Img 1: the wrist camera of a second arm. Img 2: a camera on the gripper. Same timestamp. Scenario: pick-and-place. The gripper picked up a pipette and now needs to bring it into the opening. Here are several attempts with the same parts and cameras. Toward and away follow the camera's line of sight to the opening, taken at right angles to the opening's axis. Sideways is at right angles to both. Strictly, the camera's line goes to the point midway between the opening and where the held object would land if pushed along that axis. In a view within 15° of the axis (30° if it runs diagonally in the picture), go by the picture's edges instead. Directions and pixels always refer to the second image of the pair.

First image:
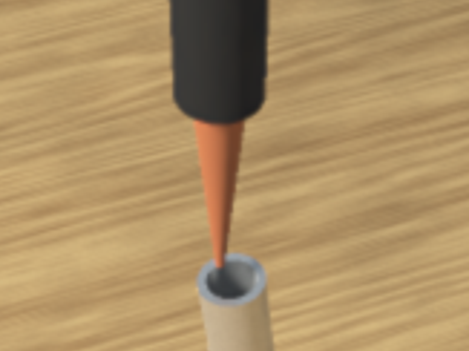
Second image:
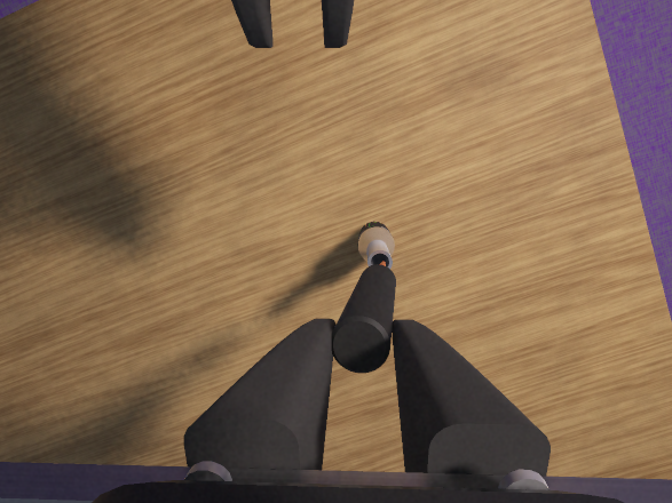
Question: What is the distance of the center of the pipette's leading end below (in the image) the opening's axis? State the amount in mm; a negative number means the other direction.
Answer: -0.7

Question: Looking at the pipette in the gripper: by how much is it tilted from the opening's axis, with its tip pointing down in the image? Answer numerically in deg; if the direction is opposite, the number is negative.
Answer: 0

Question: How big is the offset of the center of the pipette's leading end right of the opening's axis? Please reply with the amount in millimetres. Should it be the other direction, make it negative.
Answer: 1.5
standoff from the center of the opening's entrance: 5.4 mm

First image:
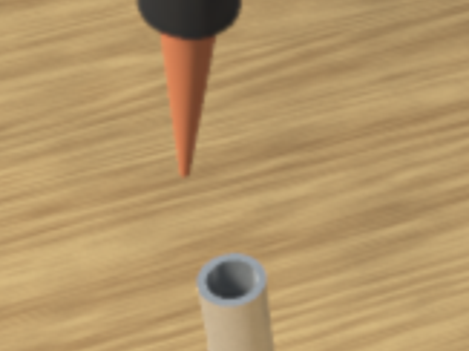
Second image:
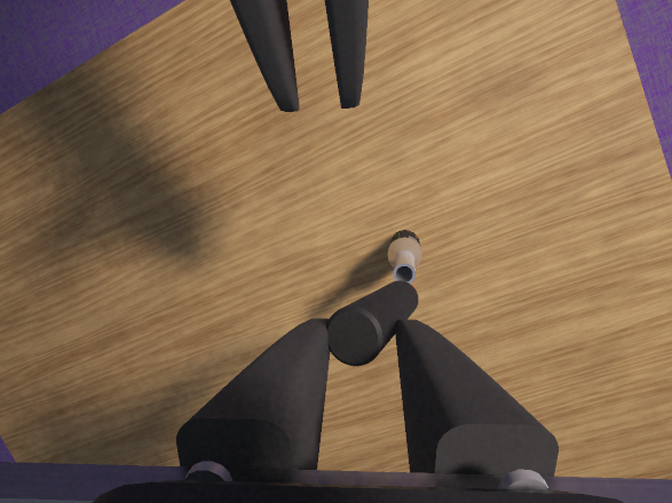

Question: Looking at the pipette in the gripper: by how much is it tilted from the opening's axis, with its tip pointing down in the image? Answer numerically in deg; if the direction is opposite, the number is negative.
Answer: 8

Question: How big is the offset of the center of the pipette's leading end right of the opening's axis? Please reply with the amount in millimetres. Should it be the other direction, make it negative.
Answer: 5.3
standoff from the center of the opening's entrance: 28.2 mm

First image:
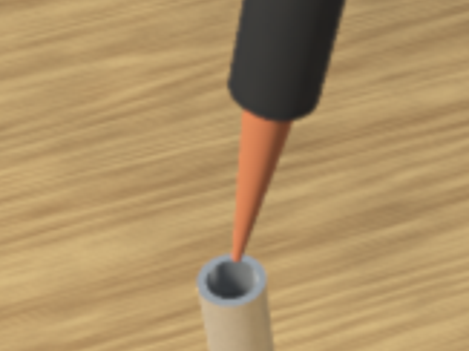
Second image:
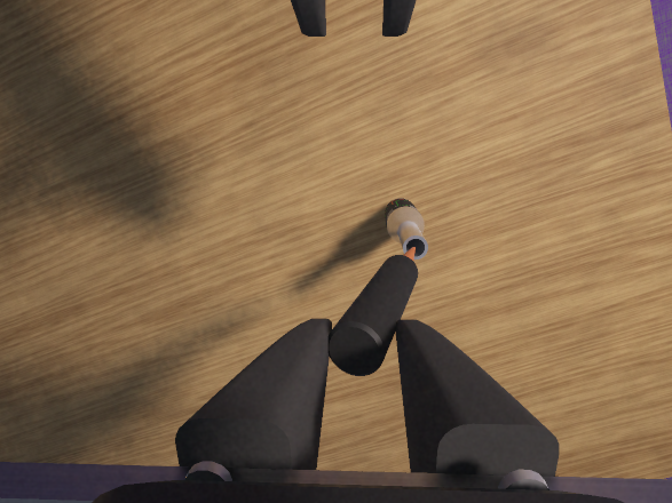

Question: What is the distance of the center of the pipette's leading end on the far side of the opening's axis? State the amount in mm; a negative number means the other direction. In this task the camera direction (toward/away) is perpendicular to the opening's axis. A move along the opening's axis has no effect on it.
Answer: -2.3

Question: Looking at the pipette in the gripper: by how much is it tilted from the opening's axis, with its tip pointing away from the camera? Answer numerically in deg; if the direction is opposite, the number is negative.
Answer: 6

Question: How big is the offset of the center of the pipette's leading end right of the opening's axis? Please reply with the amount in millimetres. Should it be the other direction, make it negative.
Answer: -1.0
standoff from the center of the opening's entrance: 8.1 mm

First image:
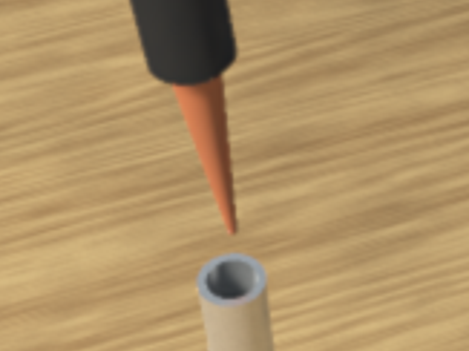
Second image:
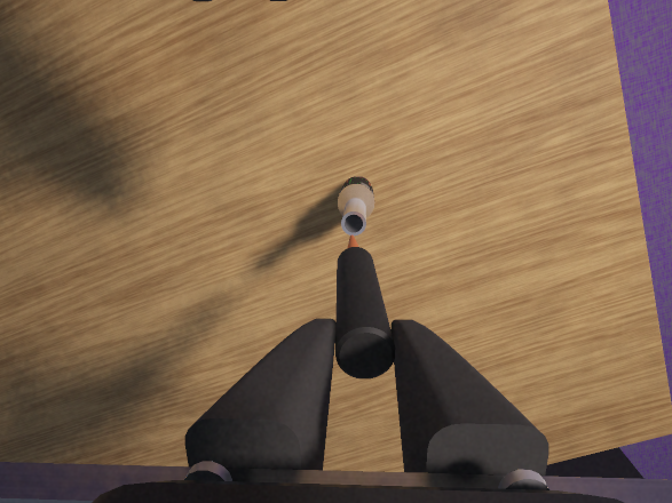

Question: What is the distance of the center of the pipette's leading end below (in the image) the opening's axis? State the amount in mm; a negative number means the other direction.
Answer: 4.7

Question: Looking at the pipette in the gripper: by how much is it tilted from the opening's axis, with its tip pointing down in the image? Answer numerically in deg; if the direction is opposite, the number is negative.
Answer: -1

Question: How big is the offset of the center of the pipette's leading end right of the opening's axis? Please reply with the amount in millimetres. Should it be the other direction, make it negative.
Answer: -0.7
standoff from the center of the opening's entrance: 8.3 mm

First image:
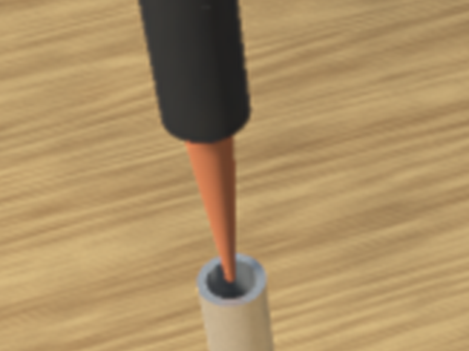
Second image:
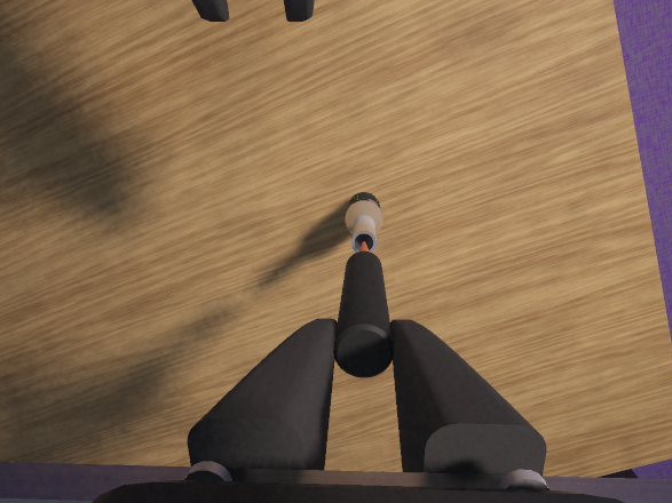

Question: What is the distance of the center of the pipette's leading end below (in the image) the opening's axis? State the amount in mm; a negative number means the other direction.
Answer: 0.0

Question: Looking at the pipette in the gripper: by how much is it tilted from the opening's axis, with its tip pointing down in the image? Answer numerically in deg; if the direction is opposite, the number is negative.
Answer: 0

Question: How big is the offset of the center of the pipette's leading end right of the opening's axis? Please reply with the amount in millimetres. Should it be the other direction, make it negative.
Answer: 0.0
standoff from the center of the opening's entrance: 0.6 mm

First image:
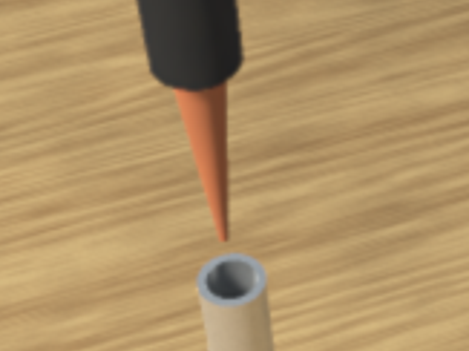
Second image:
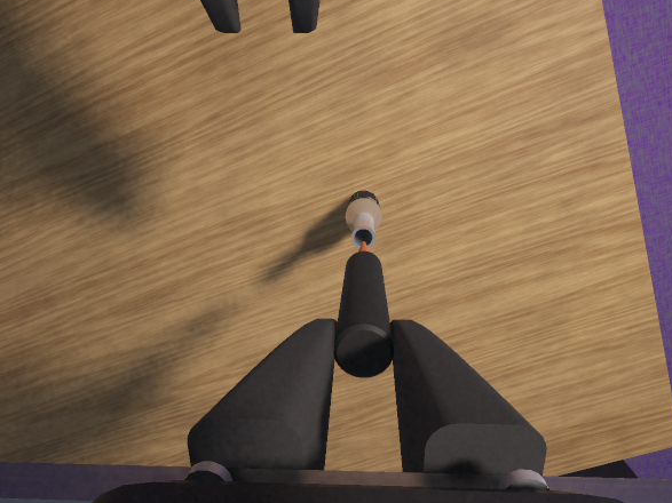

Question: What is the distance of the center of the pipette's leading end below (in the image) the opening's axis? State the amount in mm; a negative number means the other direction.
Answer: 0.0

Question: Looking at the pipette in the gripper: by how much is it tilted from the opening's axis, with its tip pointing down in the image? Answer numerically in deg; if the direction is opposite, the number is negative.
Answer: 0

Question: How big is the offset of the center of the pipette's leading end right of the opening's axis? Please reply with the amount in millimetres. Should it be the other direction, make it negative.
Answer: 0.2
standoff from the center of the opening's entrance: 11.5 mm
